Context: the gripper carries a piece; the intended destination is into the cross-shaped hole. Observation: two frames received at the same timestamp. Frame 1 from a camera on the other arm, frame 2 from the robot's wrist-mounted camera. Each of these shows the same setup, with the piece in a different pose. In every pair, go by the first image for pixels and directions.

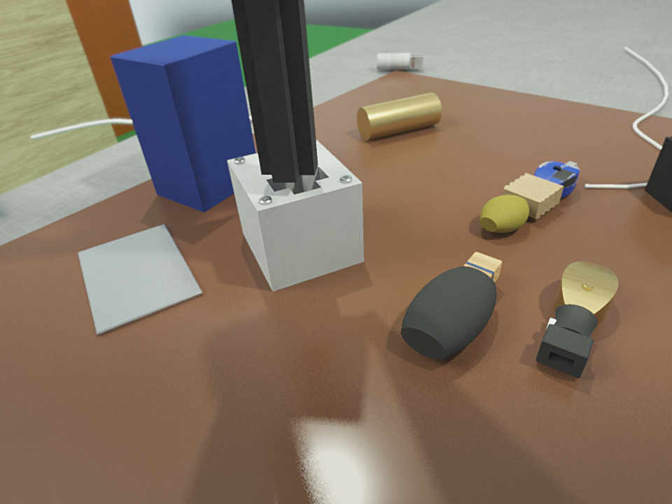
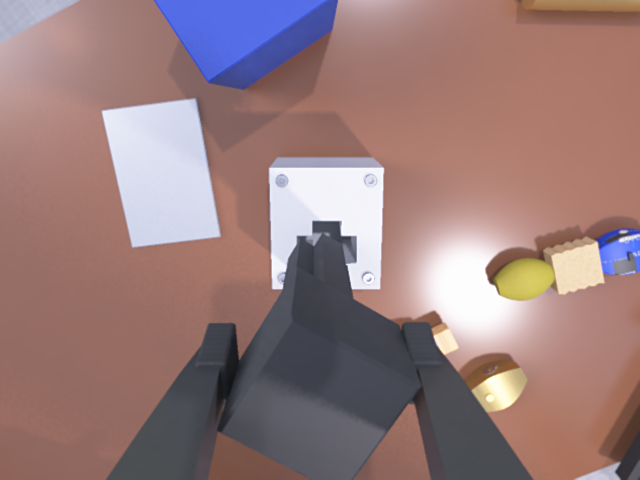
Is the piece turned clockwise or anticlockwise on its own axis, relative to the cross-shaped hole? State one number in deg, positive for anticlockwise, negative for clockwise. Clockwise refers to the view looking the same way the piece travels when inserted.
-31.2
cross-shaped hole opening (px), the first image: (297, 178)
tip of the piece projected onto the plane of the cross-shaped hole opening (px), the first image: (291, 183)

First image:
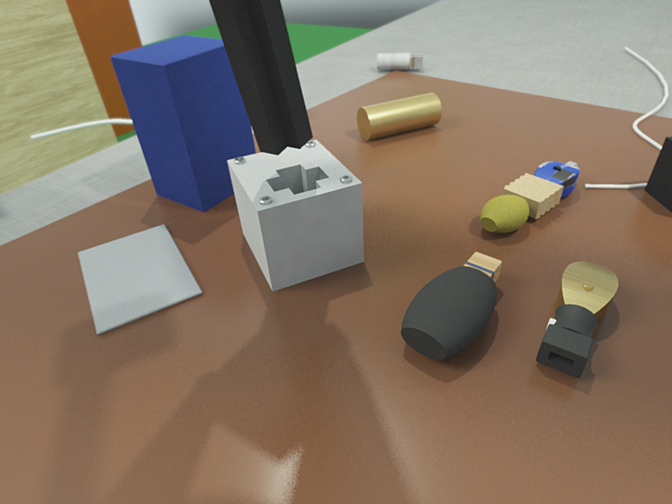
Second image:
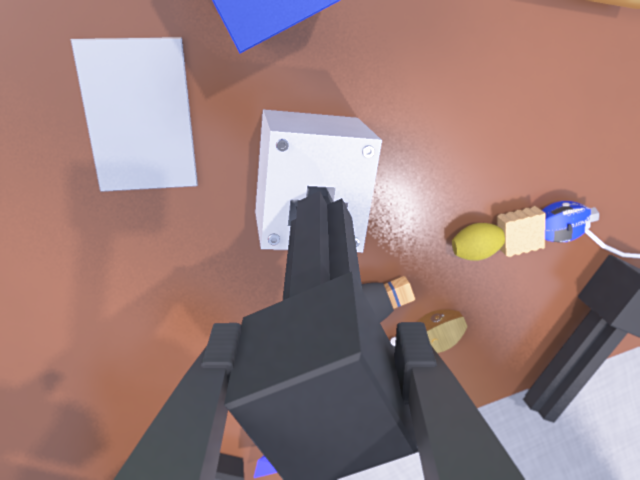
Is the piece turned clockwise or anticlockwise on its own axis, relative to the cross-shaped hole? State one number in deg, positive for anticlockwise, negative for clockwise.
33.5
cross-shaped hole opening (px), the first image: (297, 178)
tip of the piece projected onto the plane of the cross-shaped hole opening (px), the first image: (289, 175)

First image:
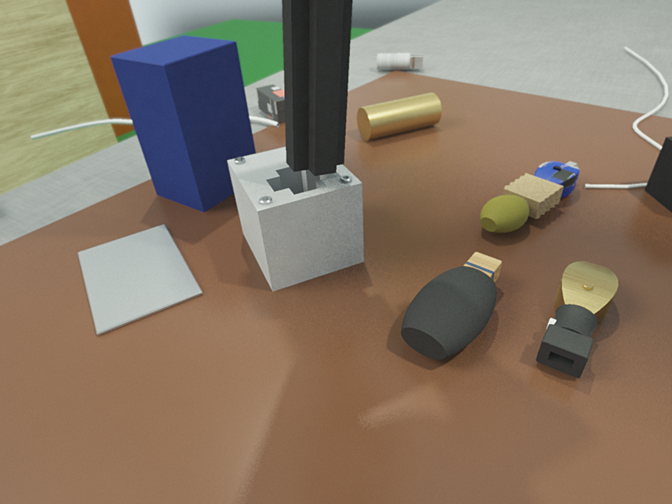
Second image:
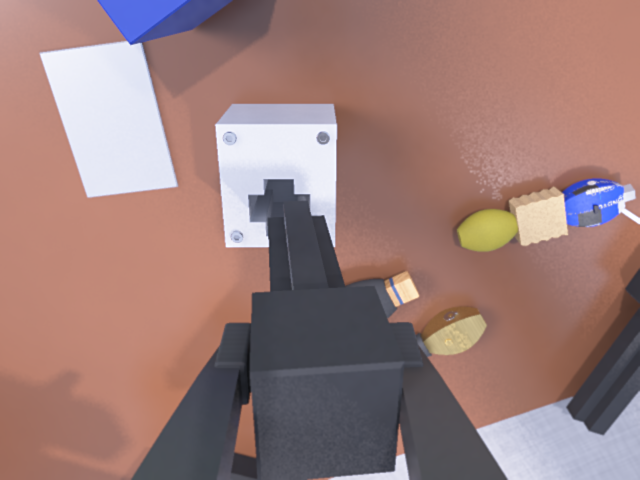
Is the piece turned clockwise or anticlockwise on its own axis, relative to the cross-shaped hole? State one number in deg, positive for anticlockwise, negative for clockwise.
0.0
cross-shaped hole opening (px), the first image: (297, 178)
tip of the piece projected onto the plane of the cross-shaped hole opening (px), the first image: (316, 179)

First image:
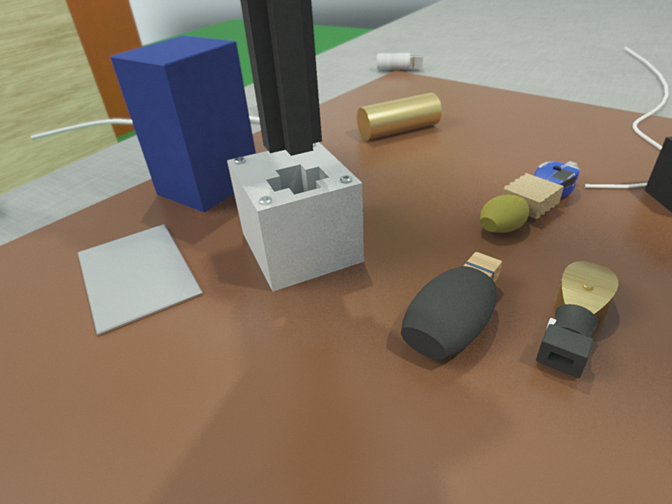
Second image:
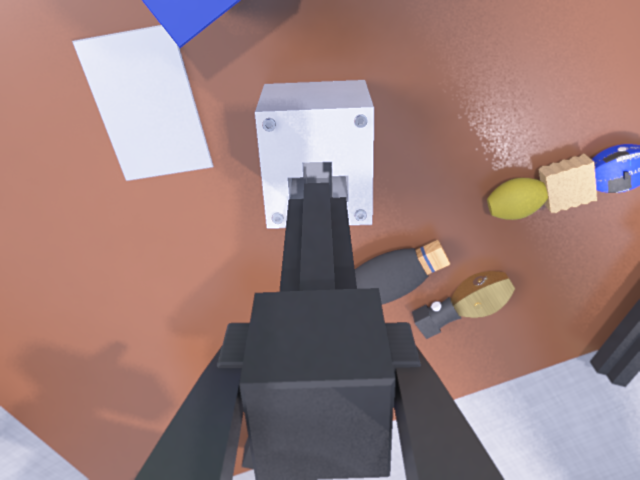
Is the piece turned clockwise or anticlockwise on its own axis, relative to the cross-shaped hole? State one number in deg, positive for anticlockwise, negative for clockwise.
0.0
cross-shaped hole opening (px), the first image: (297, 178)
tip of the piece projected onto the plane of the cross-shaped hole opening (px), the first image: (297, 179)

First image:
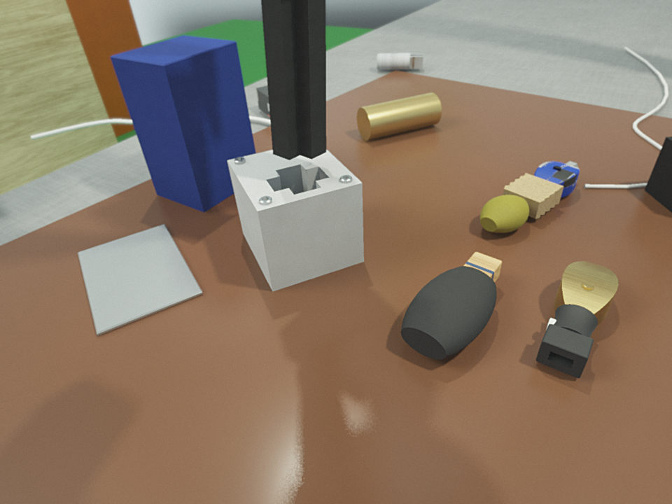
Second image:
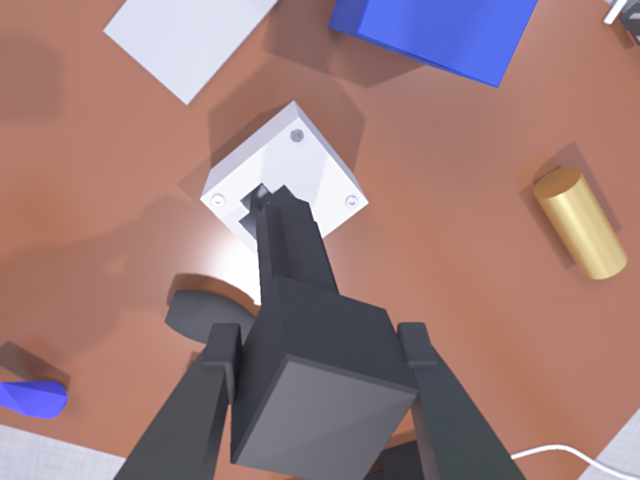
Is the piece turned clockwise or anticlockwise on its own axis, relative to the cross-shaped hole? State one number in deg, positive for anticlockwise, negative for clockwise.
27.5
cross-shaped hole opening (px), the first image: (297, 178)
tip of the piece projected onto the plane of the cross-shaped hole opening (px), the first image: (301, 171)

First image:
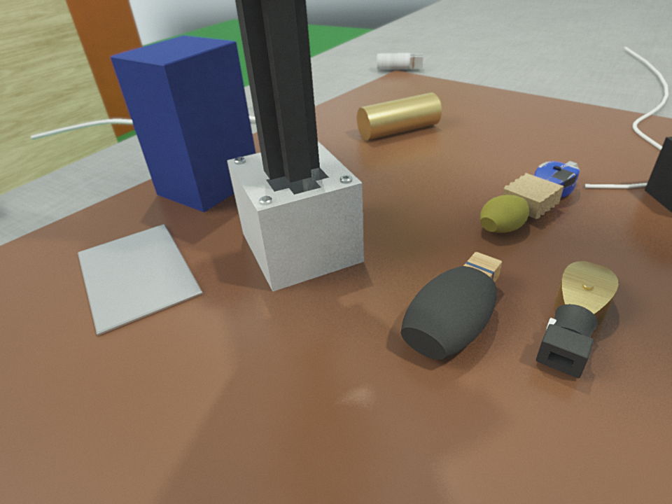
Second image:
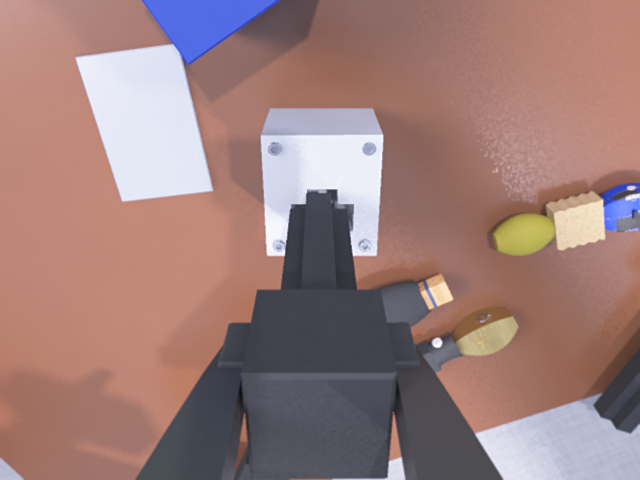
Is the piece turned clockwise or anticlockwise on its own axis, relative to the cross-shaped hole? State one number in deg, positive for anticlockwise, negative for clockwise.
0.0
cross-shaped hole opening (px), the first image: (297, 178)
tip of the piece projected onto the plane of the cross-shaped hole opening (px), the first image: (293, 178)
